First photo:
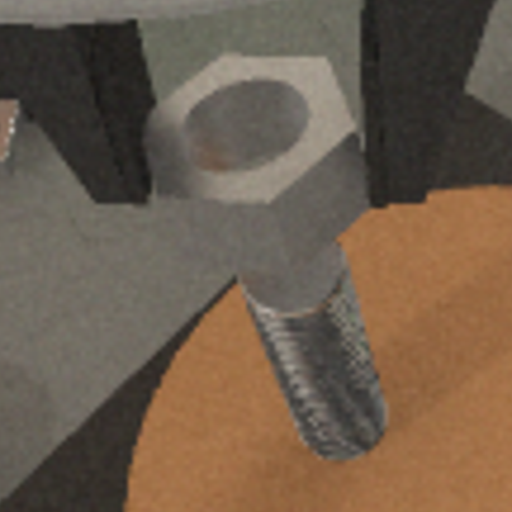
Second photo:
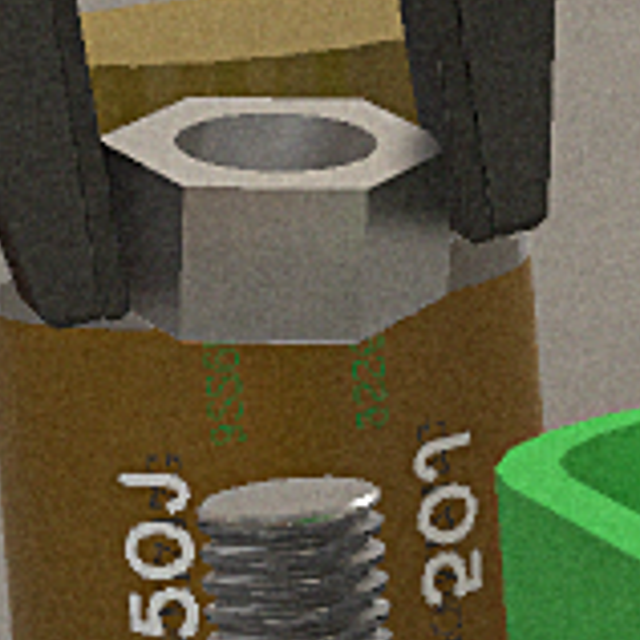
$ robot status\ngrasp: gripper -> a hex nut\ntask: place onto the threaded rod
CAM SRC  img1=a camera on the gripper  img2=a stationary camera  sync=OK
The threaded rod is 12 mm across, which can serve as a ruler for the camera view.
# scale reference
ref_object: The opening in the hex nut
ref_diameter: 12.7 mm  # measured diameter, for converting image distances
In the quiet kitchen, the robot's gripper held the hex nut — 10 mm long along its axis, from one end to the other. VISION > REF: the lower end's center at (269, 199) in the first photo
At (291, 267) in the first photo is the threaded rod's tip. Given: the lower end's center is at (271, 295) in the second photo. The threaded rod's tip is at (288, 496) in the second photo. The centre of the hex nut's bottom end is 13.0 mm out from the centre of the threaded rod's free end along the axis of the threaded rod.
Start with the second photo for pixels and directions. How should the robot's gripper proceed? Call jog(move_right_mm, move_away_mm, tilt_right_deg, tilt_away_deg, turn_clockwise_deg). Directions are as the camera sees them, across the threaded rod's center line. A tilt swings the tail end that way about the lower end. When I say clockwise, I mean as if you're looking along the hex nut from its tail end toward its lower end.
jog(0.1, -0.1, -6, 9, 0)
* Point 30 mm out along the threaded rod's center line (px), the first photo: (235, 91)
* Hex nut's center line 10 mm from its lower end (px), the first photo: (244, 126)
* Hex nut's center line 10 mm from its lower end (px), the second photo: (276, 145)
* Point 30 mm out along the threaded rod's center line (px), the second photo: (252, 32)
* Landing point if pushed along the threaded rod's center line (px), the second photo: (286, 496)
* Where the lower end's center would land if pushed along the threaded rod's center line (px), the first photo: (292, 268)

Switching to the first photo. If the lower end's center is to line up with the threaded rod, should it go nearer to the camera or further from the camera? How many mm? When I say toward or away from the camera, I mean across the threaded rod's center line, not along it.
0 mm
